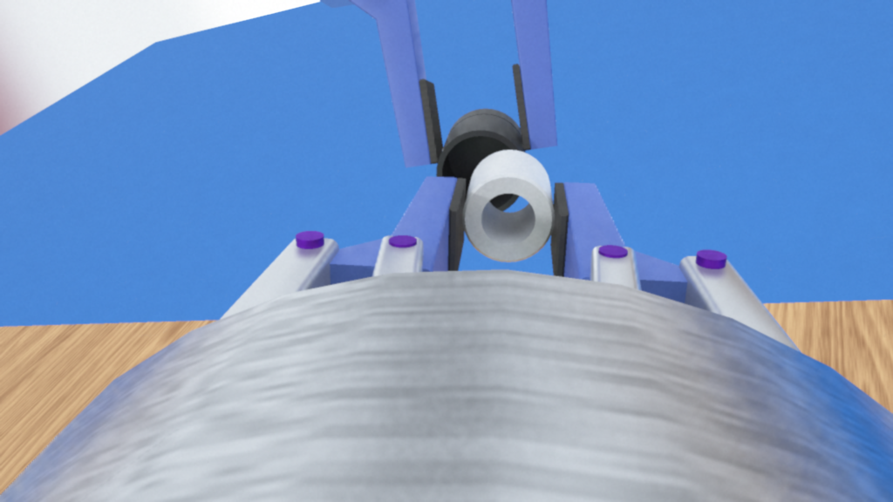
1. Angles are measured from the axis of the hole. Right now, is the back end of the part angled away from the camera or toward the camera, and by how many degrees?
Toward the camera, 2 degrees
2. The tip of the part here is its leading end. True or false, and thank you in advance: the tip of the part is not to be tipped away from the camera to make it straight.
True
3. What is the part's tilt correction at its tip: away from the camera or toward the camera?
The tip needs 2° toward the camera.
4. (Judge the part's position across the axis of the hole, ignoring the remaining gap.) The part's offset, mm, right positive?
7 mm
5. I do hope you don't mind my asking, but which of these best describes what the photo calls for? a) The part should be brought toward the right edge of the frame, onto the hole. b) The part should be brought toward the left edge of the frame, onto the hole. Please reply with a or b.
b
